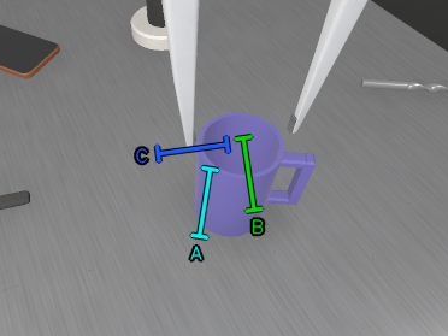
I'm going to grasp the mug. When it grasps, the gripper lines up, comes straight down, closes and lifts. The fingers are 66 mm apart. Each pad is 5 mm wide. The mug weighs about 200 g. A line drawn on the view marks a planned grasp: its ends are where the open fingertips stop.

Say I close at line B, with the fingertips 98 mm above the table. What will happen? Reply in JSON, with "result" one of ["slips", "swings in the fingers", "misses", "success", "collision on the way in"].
{"result": "misses"}
